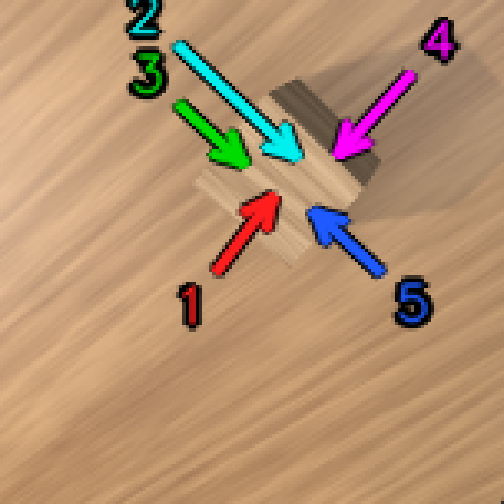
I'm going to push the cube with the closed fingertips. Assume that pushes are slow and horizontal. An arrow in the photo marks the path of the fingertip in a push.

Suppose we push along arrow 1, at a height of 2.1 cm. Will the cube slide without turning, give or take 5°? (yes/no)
yes
